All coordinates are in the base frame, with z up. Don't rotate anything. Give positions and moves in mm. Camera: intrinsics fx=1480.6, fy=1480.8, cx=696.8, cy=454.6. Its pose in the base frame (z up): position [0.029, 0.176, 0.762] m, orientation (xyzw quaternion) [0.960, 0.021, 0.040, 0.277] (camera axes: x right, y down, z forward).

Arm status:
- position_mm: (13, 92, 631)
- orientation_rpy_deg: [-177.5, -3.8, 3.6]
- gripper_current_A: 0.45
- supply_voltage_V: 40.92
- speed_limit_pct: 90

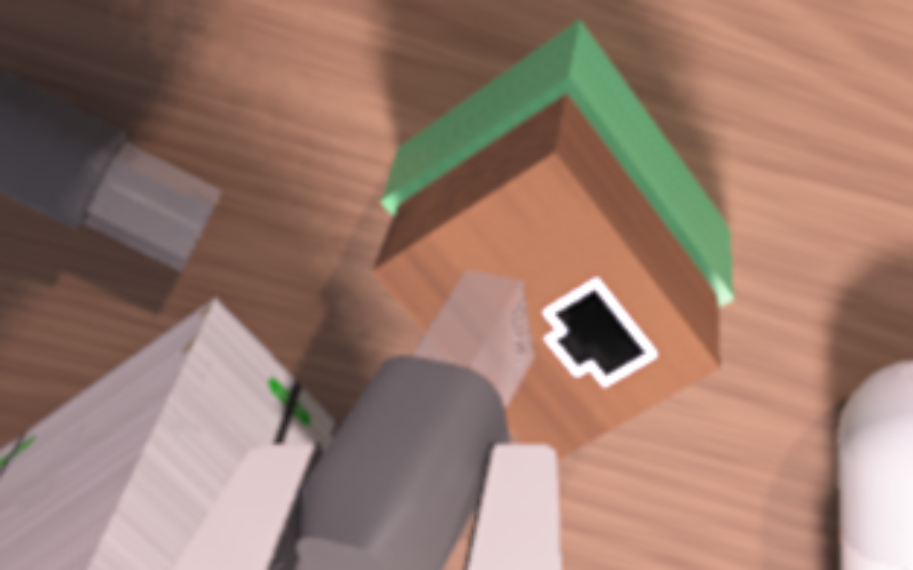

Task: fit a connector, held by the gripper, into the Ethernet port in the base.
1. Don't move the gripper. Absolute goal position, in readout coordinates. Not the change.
(13, 92, 631)

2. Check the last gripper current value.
0.45 A
